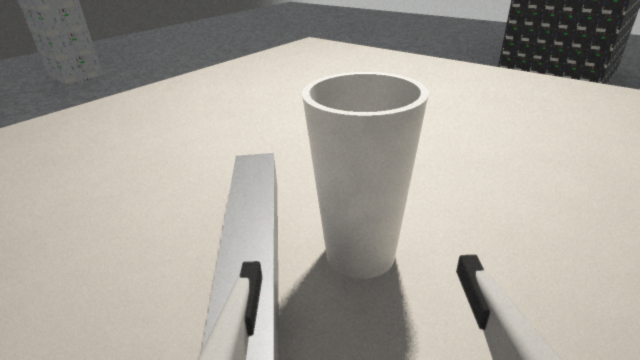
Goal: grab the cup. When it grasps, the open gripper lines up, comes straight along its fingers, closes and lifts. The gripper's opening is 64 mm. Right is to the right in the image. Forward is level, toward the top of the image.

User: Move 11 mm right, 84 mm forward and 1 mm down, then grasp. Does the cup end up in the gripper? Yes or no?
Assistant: Yes

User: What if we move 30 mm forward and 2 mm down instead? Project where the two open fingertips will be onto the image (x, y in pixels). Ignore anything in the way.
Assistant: (271, 218) and (433, 212)

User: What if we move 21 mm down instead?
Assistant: (269, 311) and (449, 306)

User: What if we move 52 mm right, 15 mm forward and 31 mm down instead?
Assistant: (403, 295) and (565, 290)

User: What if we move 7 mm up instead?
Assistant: (259, 253) and (460, 247)

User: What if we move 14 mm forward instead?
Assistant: (266, 241) and (446, 235)

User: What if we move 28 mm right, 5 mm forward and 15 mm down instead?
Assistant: (344, 287) and (524, 281)

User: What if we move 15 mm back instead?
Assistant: (255, 306) and (472, 300)
